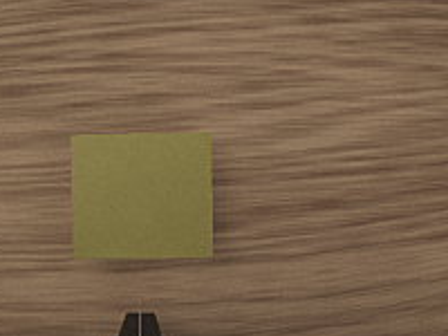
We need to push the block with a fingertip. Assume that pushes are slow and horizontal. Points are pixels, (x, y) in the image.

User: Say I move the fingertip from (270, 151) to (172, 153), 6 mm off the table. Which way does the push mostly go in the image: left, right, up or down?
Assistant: left

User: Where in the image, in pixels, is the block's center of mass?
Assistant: (142, 193)

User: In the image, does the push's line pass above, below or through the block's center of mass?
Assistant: Above it

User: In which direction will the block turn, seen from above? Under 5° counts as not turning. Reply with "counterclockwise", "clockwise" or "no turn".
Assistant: counterclockwise
